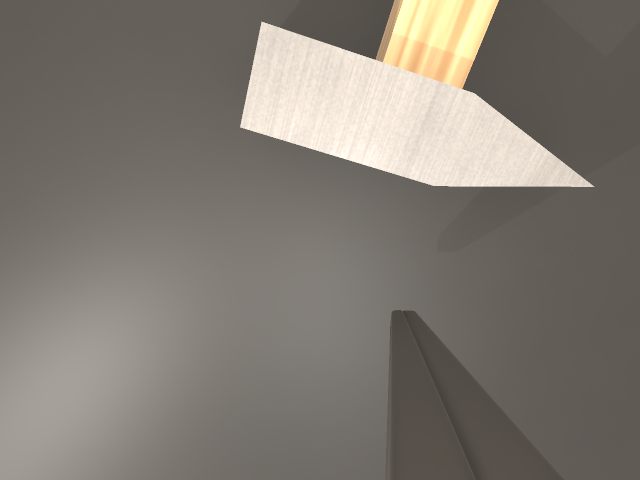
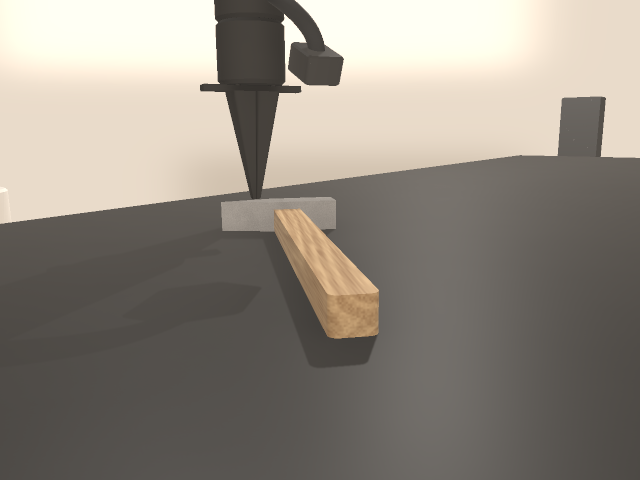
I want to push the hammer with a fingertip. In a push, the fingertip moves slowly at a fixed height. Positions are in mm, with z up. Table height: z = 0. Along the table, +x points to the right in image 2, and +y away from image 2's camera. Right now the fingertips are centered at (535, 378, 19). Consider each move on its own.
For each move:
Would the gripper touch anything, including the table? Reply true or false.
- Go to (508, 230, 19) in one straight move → true
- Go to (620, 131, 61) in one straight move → false
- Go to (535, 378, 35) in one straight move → false
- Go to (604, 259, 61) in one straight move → false
